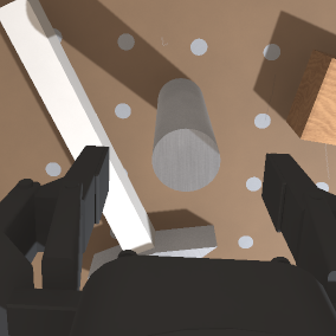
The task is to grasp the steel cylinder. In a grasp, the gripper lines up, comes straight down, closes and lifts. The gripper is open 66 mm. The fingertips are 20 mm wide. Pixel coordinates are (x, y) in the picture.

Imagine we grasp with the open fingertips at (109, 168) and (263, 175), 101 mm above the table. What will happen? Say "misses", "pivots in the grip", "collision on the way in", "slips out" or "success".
misses
